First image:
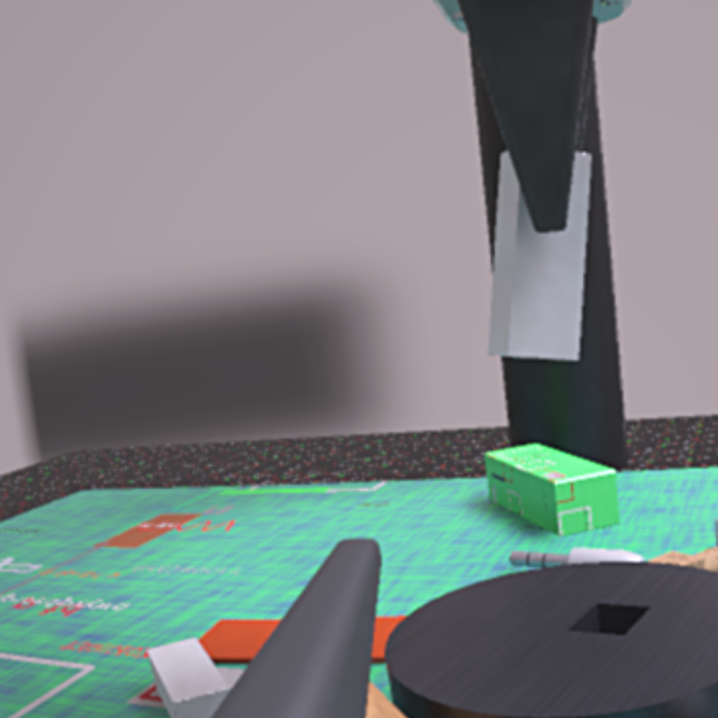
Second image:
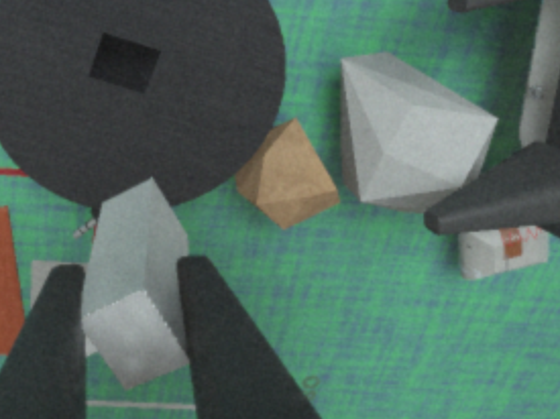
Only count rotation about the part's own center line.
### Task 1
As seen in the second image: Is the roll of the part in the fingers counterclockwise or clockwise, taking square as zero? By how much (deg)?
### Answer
counterclockwise, 27°

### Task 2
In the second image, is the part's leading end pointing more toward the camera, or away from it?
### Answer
away
